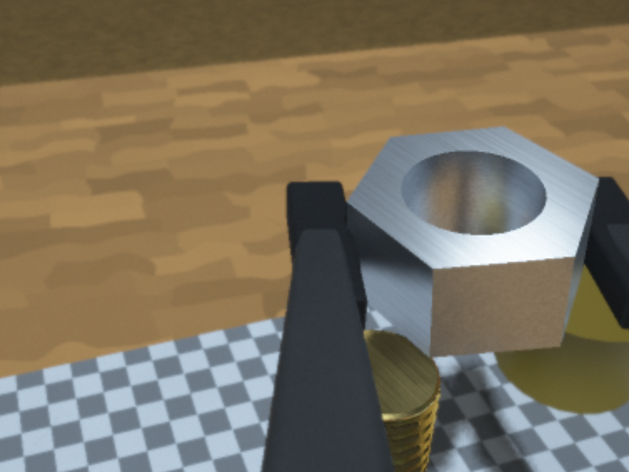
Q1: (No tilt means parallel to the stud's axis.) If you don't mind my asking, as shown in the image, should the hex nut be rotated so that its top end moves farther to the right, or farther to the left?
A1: Its top end should move 4° farther to the right.
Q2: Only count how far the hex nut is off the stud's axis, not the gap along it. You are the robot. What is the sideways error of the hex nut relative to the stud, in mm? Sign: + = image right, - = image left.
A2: +13.4 mm
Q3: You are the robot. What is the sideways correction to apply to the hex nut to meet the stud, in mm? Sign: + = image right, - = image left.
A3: -13.4 mm
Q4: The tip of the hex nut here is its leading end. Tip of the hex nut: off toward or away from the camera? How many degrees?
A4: Away, 3°
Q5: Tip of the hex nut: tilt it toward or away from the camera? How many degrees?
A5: Toward, 3°
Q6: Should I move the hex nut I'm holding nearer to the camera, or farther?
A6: I should move it nearer.
